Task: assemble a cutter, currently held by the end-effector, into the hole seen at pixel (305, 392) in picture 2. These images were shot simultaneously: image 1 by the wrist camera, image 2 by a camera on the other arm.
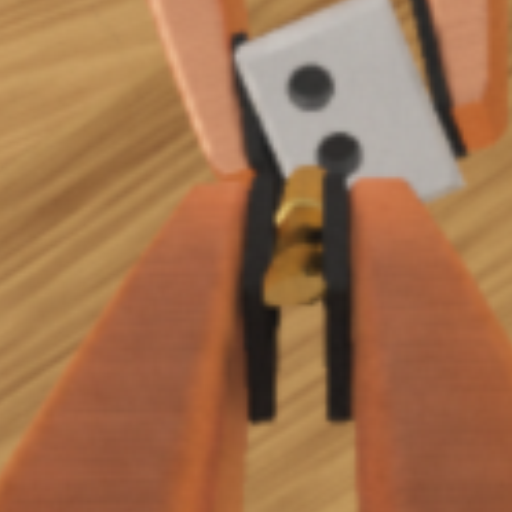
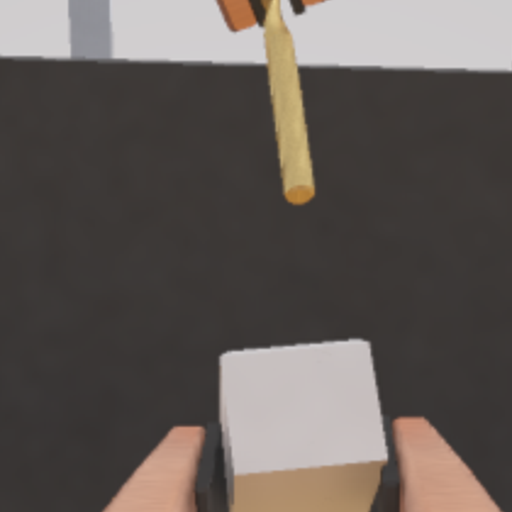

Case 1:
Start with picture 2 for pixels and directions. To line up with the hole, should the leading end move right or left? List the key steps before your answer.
Leading end at [300, 196], hole at [305, 392]
Gap along the axis ≈ 27.9 mm
Pushed straight in, it lands at [328, 382]
Its miss has a component of 23.5 px right
Scale that way ≈ 7.77 px/mm
Offset = 23.5 / 7.77 = 3.0 mm
So: left
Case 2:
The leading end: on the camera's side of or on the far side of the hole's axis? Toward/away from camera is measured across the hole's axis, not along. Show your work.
Leading end at [300, 196], hole at [305, 392]
Gap along the axis ≈ 27.9 mm
Pushed straight in, it lands at [328, 382]
Its miss has a component of 6.4 px towards the camera
Scale that way ≈ 3.33 px/mm
Offset = 6.4 / 3.33 = 1.9 mm
So: camera's side
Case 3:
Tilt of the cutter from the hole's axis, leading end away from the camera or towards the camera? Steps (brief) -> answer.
Leading end at [300, 196]
30 mm back along its center line: [274, 12]
If it were straight, that would be at [273, 17]
The difference has a component of 5.1 px towards the camera
At about 5.23 px/mm, that's 5.1 / 5.23 = 1.0 mm
Its back end leans asin(1.0 / 30) = 2° that way, so its leading end points away from the camera
So: away
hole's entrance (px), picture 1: [339, 155]
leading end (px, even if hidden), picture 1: [308, 185]
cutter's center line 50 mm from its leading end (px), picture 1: [296, 275]
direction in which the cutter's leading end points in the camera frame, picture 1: [0.06, -0.19, 0.98]
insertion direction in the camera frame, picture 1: [0.05, -0.22, 0.97]
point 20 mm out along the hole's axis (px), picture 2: [286, 258]
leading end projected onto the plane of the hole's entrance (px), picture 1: [308, 146]
